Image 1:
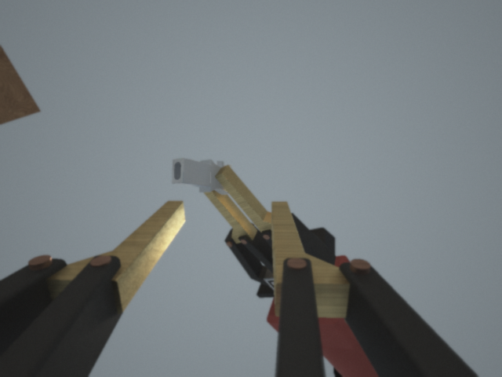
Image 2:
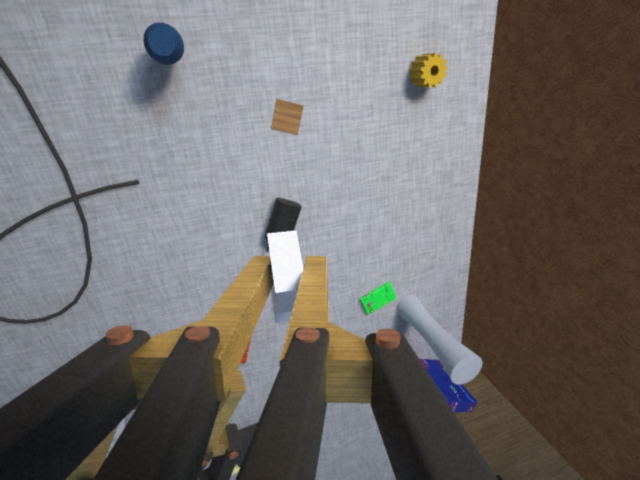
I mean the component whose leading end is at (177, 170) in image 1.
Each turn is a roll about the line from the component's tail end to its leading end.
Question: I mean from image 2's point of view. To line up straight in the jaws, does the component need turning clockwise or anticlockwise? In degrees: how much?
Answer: 12° clockwise
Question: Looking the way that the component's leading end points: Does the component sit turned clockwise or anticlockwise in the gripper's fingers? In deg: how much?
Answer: 12° anticlockwise
